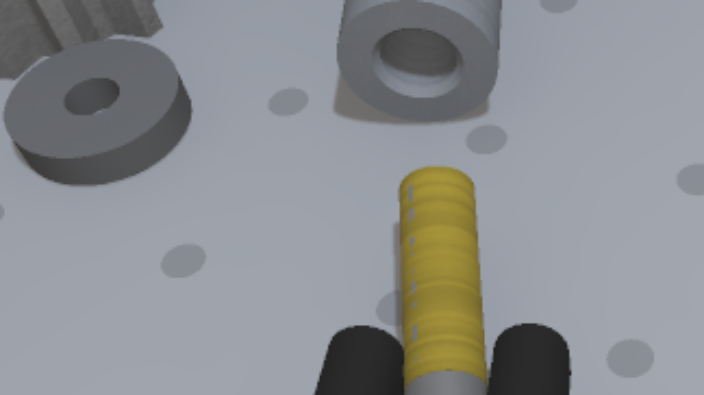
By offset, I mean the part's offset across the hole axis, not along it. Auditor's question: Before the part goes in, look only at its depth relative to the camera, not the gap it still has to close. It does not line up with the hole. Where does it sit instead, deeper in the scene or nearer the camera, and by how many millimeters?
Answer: Deeper in the scene, 1.5 mm

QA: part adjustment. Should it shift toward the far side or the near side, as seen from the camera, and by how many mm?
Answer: Near side, 1.5 mm

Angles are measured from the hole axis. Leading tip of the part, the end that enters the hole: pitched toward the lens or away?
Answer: Toward the lens

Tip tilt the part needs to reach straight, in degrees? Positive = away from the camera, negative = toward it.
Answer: +2°

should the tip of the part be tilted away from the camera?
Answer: yes

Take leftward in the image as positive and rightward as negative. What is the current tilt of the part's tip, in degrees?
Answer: 6°

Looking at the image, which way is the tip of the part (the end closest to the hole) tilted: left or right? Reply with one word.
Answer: left

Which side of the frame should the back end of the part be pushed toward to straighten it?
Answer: Left

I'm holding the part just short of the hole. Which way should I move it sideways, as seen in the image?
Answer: Left.
